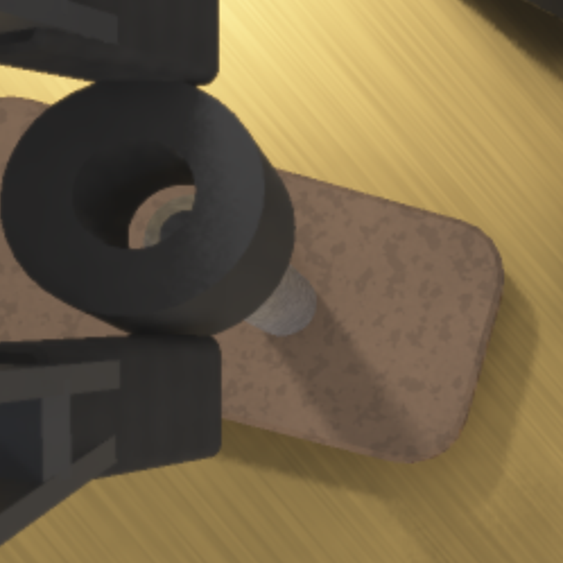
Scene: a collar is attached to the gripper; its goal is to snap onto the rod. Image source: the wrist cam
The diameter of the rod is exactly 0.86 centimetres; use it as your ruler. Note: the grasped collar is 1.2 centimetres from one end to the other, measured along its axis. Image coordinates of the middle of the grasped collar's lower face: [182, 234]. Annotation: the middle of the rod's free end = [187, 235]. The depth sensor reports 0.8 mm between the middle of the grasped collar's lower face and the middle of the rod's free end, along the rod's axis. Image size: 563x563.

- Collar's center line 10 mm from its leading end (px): [143, 200]
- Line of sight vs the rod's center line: 19°

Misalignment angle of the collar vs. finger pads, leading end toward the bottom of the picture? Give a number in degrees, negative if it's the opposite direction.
13
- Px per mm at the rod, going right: 11.6
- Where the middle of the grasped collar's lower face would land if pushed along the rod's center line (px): [185, 235]
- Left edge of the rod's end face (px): [159, 234]

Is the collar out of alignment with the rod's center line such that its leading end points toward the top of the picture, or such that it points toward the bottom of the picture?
Down

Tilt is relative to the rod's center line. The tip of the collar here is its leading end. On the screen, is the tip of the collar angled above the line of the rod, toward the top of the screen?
No
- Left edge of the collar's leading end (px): [66, 231]
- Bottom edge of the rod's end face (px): [185, 261]
